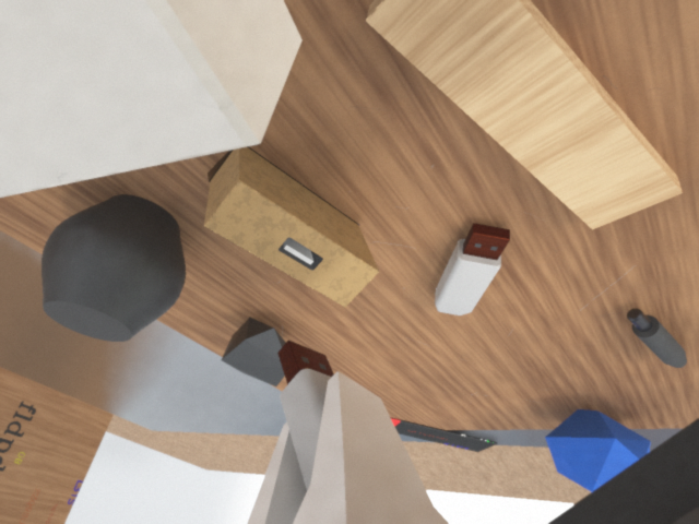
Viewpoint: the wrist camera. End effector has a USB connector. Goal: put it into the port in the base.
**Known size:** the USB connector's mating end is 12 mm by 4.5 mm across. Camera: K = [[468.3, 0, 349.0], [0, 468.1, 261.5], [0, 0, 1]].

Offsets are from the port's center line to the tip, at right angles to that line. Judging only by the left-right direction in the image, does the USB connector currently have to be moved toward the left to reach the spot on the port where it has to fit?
No
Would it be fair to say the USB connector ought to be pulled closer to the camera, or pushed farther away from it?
pulled
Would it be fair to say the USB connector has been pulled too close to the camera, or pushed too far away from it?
pushed
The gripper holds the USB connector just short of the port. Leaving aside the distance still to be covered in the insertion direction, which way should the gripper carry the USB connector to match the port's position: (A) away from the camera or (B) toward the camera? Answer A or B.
B
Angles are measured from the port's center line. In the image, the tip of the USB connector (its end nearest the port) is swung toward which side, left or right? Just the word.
left
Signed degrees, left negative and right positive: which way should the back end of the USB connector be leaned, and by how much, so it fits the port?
-8°
